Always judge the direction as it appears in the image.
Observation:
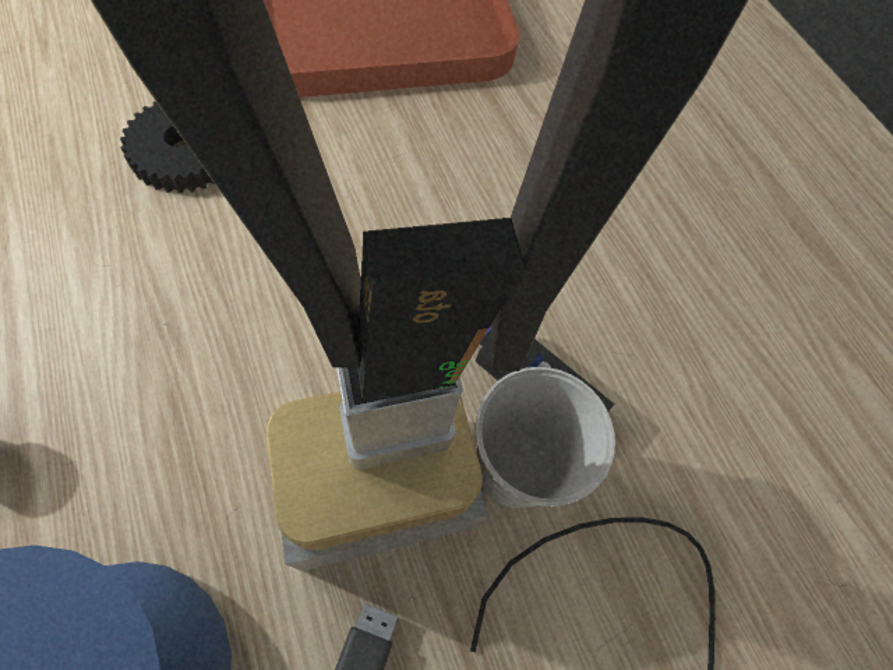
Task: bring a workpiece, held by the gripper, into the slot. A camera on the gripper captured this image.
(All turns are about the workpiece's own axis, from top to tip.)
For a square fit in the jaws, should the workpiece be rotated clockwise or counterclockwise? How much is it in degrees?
12 degrees clockwise
